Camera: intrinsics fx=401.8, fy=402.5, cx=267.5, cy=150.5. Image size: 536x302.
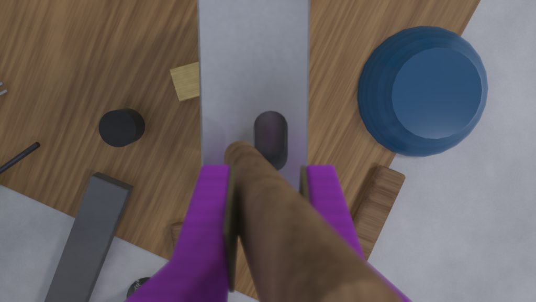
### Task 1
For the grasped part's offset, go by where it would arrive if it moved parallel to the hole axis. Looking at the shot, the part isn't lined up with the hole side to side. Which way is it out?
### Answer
Left
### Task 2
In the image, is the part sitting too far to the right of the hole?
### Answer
No
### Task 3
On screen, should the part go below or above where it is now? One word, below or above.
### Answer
above
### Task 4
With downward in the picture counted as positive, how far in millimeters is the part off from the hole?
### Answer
+6.8 mm
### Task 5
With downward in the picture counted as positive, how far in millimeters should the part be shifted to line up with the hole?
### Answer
-6.8 mm
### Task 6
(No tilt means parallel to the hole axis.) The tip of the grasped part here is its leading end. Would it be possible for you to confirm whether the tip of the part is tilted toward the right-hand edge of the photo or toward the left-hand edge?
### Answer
It is tilted toward the left-hand edge.
